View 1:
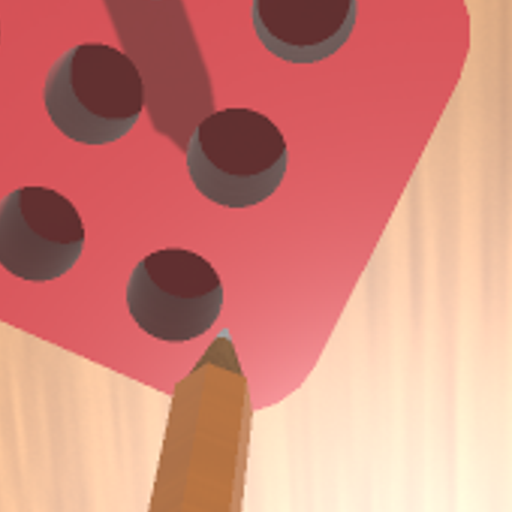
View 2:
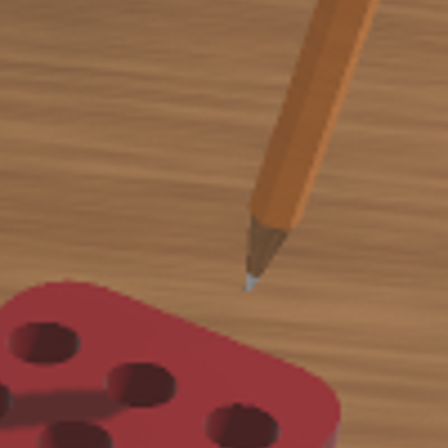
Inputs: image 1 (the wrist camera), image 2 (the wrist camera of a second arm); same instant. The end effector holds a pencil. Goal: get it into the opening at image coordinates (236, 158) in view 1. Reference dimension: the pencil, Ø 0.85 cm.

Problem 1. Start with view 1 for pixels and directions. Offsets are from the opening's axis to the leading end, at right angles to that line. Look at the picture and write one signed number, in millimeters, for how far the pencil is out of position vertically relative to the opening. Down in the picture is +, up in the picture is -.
+15.7 mm

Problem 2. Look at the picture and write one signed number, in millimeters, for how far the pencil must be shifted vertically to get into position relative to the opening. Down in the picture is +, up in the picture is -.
-15.7 mm

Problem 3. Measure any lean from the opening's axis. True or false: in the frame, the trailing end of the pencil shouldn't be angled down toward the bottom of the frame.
True

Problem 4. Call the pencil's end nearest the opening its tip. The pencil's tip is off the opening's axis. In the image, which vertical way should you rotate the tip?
Down
